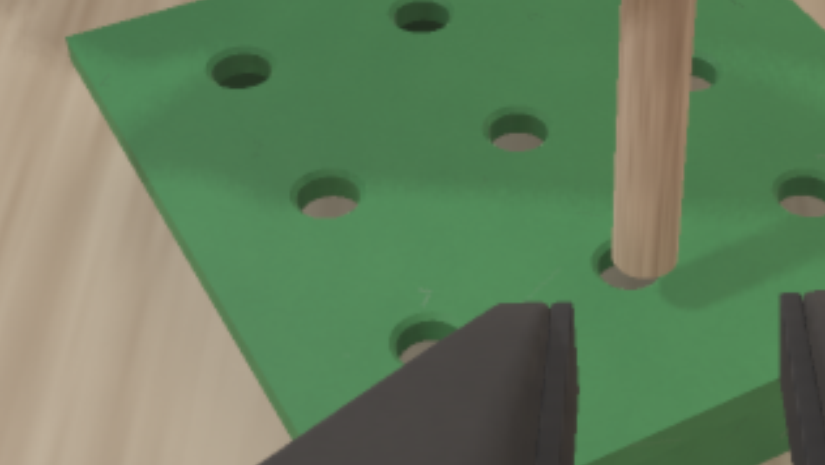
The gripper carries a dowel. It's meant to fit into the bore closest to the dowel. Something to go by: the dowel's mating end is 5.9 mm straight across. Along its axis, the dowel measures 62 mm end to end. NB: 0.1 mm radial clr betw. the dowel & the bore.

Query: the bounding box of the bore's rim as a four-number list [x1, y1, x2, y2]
[597, 240, 662, 285]
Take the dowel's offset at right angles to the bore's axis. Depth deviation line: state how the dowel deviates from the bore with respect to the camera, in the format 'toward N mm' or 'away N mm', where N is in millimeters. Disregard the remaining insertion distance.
toward 6 mm
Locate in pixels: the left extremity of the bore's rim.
[597, 260]
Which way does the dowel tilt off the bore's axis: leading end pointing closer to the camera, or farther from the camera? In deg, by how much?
0.0 degrees
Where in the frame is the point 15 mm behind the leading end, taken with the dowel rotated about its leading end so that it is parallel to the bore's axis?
[651, 126]
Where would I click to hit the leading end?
[644, 255]
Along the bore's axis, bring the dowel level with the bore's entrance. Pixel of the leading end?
[642, 307]
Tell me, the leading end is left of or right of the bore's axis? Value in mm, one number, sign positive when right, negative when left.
1
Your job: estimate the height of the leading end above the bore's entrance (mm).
7
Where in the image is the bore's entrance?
[629, 262]
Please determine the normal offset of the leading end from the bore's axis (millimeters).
6
